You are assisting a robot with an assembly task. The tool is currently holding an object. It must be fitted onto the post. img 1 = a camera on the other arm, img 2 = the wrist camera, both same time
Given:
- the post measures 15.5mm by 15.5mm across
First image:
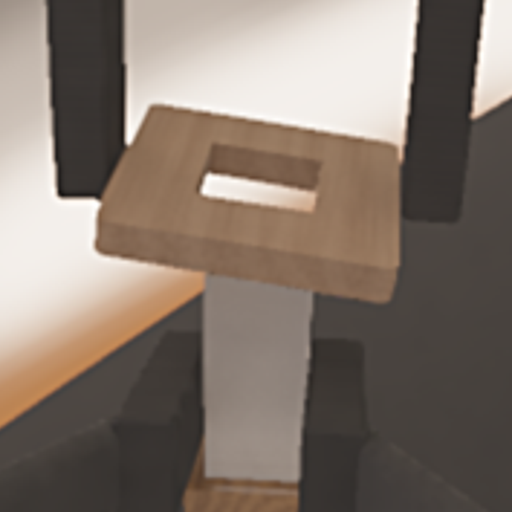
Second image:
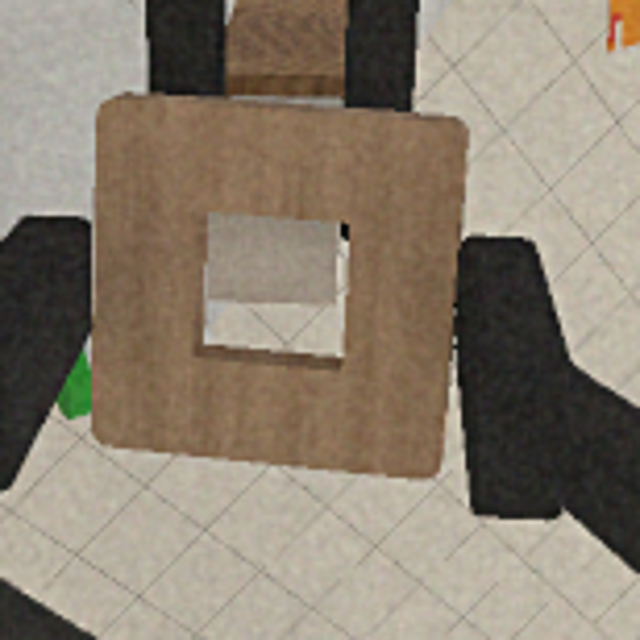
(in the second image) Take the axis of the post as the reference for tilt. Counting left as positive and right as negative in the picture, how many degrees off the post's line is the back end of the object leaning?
8°
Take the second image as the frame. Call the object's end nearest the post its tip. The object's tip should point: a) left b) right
a
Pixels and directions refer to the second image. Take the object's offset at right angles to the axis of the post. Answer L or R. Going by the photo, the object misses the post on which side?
R
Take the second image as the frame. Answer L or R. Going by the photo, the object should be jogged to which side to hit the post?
L
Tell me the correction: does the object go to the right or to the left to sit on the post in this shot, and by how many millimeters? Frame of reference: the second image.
To the left, 1.4 millimeters
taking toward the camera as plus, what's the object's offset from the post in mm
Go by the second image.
-1.3 mm
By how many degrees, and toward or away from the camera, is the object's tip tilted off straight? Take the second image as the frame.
8 degrees, away from the camera.
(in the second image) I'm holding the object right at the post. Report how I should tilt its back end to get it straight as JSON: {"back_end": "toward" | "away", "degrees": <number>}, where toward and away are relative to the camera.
{"back_end": "away", "degrees": 8}
